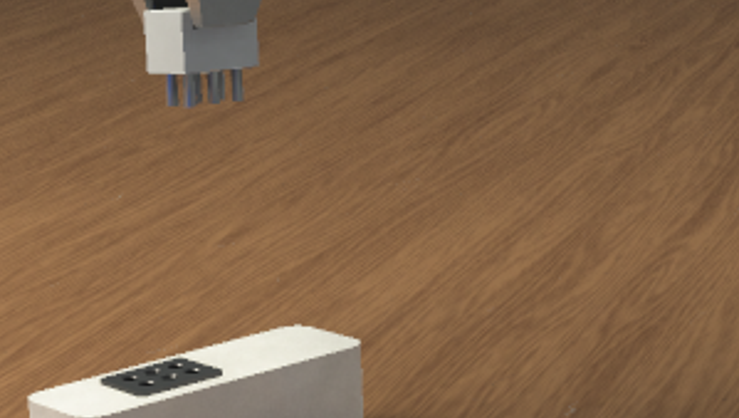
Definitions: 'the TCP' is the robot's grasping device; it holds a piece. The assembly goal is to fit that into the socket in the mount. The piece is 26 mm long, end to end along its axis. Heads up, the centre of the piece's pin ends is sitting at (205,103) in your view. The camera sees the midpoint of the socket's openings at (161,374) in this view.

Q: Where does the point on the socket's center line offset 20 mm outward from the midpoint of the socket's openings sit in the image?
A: (156,306)
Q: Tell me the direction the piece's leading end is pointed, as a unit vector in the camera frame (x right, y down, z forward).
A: [0.06, 0.97, 0.24]
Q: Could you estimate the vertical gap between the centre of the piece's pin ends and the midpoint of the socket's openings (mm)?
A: 76.3 mm
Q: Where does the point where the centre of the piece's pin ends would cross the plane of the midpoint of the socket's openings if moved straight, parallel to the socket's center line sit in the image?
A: (223,373)
